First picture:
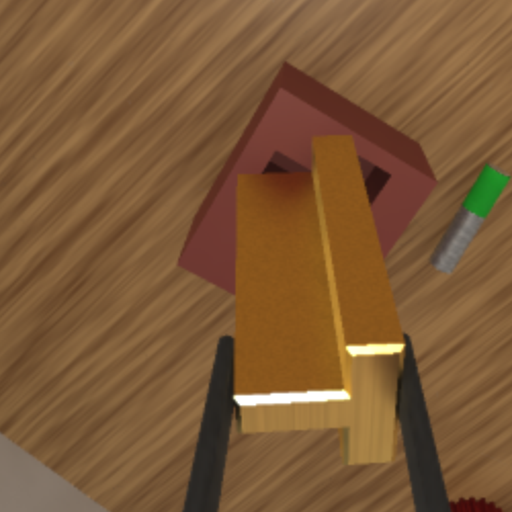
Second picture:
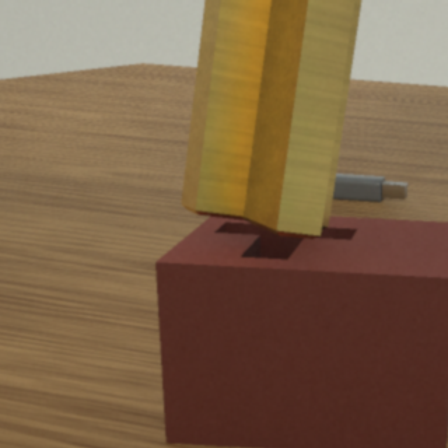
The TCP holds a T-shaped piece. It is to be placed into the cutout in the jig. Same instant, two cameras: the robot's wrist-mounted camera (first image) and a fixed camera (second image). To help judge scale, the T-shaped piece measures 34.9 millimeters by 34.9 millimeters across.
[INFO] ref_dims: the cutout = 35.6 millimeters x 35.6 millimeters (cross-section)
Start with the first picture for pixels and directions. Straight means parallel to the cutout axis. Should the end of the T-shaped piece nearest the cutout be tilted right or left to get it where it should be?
right
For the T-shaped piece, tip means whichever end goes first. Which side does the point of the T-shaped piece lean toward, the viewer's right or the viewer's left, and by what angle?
The viewer's left, 4.1°
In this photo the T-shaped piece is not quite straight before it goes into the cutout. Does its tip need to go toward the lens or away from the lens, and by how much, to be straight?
Away from the lens, 10.6°
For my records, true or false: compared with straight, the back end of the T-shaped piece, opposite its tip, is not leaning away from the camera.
False
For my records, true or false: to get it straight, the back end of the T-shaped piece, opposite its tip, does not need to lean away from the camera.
True
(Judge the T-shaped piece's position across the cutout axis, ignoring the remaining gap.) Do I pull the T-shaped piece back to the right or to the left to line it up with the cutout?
right
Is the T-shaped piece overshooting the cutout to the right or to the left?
left
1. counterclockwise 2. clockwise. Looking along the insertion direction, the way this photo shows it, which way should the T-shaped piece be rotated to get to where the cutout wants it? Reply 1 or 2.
2
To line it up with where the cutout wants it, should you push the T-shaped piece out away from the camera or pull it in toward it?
Push out
